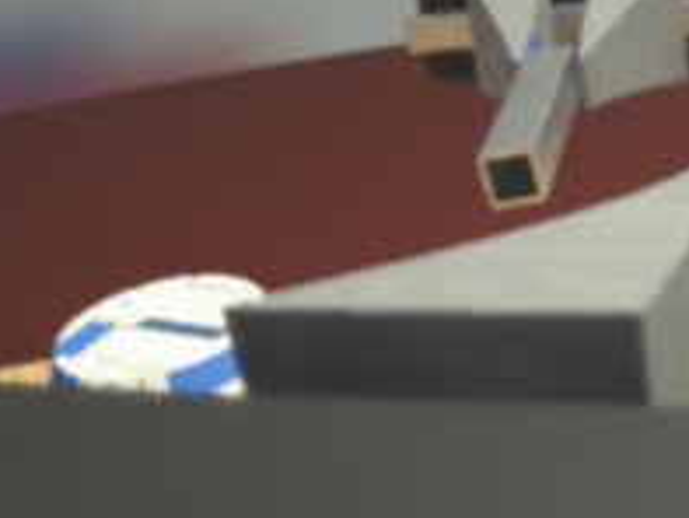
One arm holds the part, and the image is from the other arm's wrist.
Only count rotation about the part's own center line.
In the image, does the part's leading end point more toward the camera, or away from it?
toward
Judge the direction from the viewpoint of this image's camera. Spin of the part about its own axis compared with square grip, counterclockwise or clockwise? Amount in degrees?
counterclockwise, 7°
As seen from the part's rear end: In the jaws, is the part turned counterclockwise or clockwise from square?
clockwise
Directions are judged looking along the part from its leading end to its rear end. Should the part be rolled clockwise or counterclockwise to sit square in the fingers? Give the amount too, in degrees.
clockwise, 7°
